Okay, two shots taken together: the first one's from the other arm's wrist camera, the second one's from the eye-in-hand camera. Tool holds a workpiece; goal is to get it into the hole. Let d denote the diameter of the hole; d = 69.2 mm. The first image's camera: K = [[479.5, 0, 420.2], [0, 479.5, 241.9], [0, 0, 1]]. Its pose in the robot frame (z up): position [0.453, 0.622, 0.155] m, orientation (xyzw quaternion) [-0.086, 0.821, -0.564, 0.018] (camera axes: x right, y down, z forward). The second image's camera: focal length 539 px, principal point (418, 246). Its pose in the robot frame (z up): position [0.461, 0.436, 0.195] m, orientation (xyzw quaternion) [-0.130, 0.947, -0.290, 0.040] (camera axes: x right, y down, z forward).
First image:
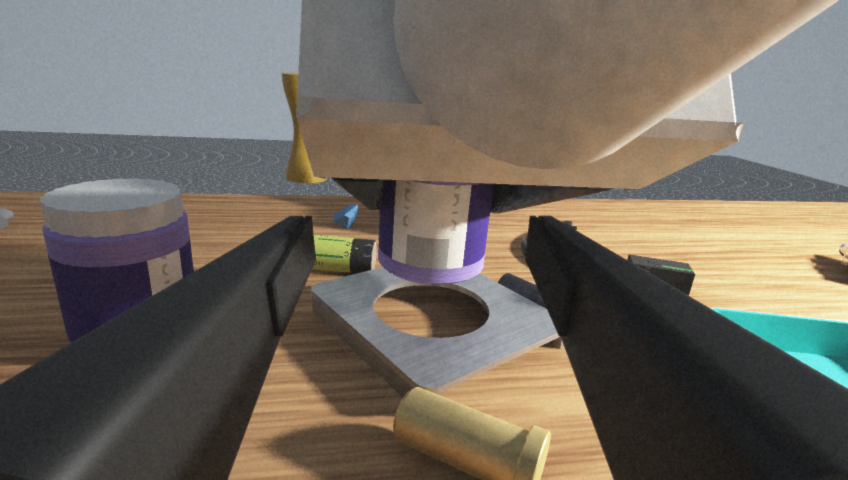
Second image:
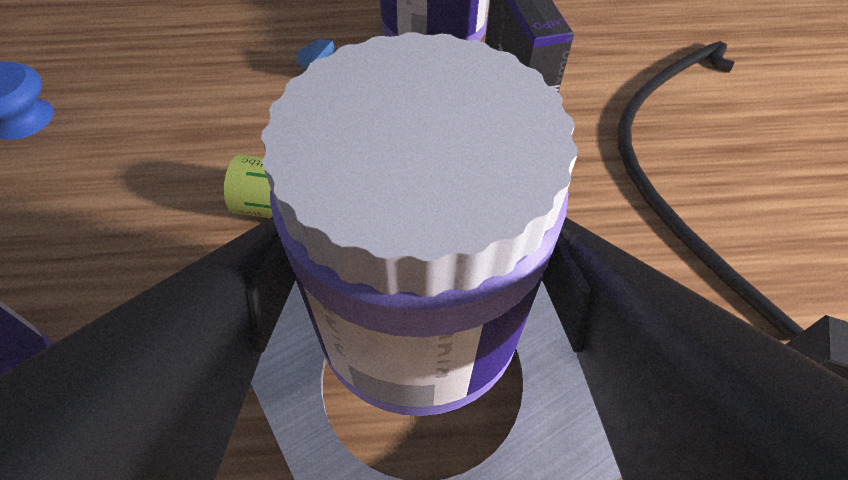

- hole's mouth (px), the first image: (431, 305)
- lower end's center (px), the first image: (430, 262)
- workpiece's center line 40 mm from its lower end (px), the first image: (435, 197)
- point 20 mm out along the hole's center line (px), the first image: (433, 275)
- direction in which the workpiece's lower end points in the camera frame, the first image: [-0.07, 0.93, 0.37]
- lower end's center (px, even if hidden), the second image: (418, 318)
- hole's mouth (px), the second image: (422, 373)
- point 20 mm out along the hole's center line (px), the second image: (422, 350)
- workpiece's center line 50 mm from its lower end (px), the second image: (418, 225)
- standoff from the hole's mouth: 24.3 mm
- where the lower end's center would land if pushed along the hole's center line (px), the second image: (418, 349)
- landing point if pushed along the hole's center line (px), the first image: (427, 298)
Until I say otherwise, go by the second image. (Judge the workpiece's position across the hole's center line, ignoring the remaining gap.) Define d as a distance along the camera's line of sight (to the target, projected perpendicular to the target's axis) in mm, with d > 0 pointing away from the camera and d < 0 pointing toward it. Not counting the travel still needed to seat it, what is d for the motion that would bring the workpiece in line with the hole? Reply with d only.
-8.9
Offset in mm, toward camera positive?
-8.9 mm
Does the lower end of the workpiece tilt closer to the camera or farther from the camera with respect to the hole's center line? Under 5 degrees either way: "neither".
neither
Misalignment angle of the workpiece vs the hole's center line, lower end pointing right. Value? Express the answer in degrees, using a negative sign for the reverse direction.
0
